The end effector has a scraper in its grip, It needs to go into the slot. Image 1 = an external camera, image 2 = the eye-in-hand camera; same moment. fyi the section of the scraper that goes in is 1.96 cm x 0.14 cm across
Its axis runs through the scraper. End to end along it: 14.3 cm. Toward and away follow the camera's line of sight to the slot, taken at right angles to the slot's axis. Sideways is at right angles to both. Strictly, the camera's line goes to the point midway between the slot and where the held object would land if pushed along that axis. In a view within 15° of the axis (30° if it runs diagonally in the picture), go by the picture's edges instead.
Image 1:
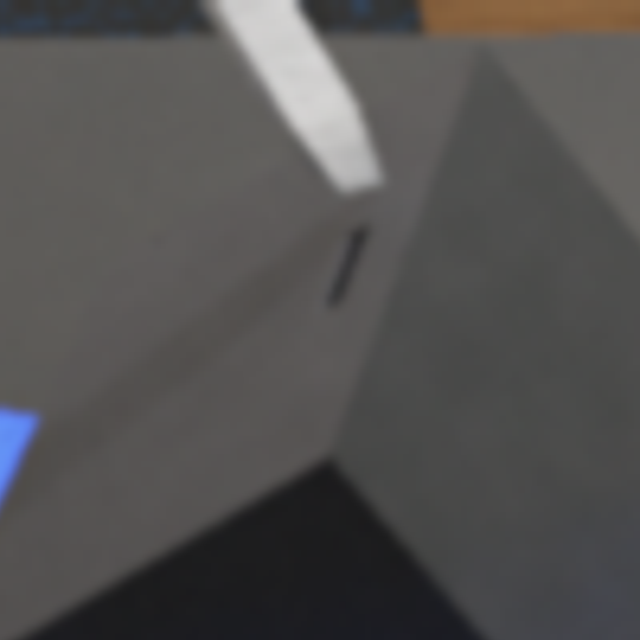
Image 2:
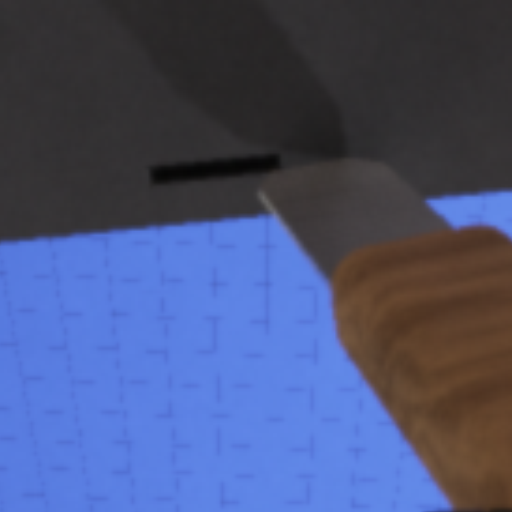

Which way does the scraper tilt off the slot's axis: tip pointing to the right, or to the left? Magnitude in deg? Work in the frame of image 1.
left, 9.0°

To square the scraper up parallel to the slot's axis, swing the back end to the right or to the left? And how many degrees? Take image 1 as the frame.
left, 9.0°

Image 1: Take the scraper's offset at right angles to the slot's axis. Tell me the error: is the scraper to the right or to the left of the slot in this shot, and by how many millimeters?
To the right, 6 millimeters

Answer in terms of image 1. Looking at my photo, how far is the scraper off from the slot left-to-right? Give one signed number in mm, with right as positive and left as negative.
+6 mm

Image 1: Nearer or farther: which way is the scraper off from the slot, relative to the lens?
Farther

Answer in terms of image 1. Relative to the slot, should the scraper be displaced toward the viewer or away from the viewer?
Toward the viewer

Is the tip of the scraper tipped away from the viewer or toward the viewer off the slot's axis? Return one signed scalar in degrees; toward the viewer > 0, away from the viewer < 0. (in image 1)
15.8

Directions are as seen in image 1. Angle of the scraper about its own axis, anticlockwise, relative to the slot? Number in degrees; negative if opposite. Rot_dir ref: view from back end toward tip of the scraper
0.7
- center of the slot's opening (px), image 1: (344, 267)
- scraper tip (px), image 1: (360, 188)
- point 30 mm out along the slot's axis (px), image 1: (127, 6)
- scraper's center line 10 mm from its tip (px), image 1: (303, 94)
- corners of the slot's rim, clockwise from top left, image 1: (349, 234), (369, 222), (338, 300), (318, 312)
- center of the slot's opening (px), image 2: (213, 169)
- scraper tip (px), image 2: (310, 167)
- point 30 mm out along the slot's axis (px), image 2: (178, 217)
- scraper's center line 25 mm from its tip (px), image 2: (349, 209)
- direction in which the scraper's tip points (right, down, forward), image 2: [-0.29, -0.39, 0.87]
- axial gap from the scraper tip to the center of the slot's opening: 2 mm
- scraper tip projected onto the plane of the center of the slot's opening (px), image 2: (311, 164)
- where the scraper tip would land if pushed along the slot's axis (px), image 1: (374, 205)
